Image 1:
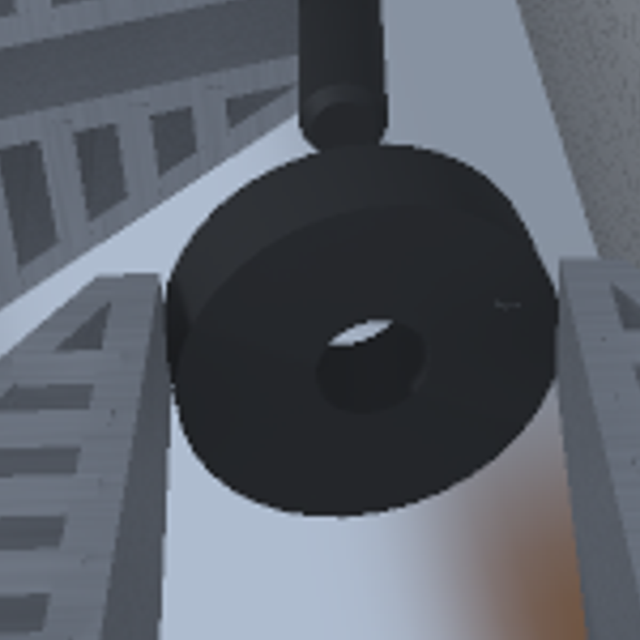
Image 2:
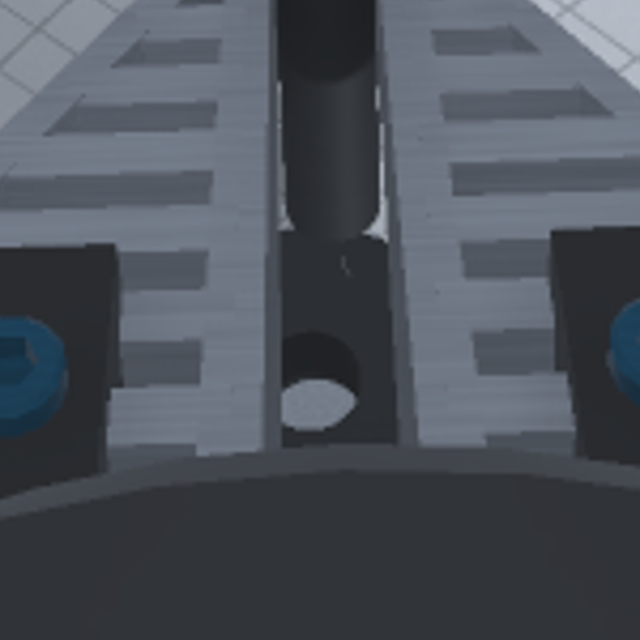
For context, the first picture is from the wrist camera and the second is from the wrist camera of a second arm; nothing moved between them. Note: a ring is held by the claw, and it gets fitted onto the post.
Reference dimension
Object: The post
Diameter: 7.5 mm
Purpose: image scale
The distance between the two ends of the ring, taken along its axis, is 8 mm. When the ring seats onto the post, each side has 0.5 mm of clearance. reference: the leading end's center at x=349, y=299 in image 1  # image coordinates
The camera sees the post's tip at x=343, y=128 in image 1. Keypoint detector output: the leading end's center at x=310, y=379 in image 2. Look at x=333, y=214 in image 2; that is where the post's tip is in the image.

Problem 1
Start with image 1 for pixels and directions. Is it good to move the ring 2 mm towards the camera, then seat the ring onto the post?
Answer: No. Tilt the ring's rear end 11° left and 2° away from the camera, pivoting on its leading end. Then make that move, and guide it straight on.
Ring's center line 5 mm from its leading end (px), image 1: x=364, y=343
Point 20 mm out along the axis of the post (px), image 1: x=348, y=292
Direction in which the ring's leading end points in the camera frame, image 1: [-0.21, -0.46, 0.86]
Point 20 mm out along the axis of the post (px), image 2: x=340, y=394
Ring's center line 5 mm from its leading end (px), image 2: x=313, y=410
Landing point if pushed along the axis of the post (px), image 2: x=302, y=216
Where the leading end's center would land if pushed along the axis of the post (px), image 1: x=345, y=151
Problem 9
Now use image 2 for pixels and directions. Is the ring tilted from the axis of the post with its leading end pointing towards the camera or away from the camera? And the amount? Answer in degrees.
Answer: Towards, 11°
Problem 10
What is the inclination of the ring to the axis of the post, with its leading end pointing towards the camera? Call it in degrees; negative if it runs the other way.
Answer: 11
